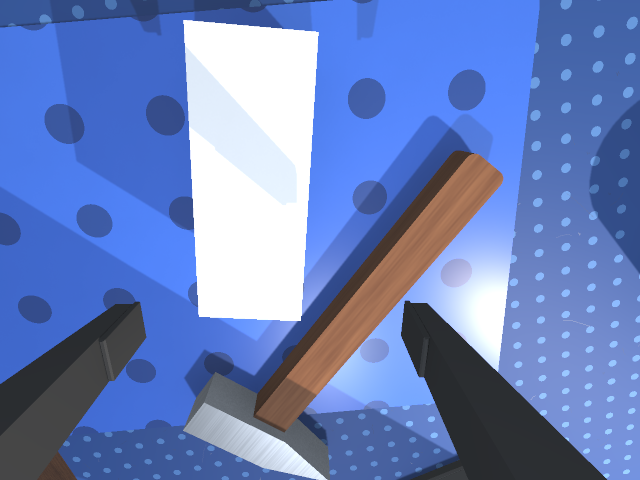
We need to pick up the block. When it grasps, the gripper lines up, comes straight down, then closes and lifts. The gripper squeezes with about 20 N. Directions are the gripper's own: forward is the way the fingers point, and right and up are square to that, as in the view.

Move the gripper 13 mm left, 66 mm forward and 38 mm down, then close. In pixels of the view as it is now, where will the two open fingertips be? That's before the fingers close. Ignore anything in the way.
[185, 314] and [340, 313]

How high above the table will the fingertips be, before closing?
42 mm

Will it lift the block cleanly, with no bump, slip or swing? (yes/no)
no
